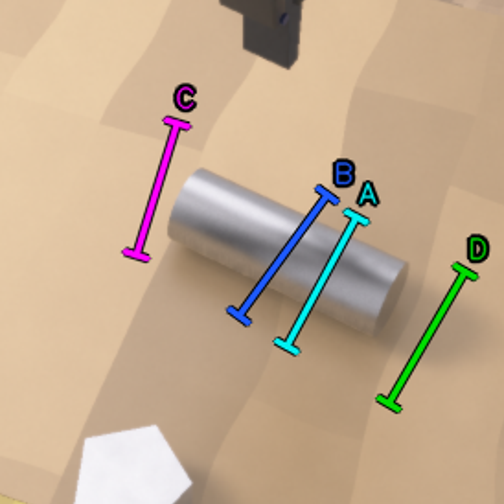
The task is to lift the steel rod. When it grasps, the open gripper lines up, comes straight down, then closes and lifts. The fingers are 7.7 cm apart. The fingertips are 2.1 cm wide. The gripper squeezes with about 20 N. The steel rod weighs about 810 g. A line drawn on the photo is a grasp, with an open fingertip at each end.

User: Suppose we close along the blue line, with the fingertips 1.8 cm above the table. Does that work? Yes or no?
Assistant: Yes
